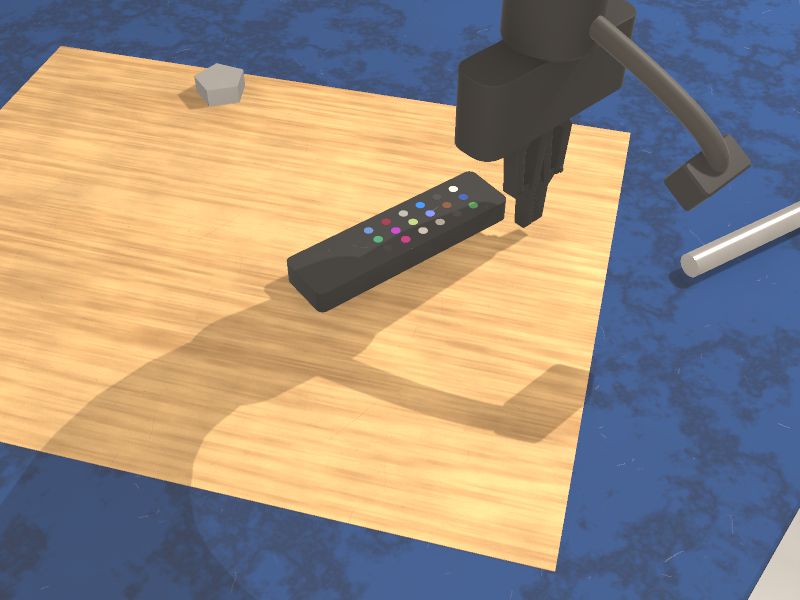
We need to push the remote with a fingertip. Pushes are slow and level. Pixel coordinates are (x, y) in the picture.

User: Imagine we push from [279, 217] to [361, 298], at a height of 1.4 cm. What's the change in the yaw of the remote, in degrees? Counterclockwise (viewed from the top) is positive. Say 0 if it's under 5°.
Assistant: 35
